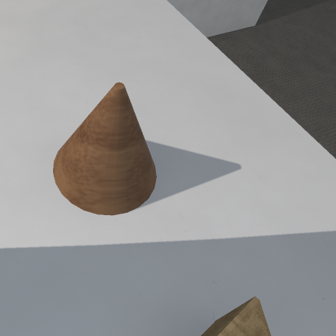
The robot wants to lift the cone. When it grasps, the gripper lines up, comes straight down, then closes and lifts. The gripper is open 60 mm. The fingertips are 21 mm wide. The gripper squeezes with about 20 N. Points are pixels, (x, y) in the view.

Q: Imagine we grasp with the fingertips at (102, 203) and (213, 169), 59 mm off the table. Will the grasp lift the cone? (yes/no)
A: no
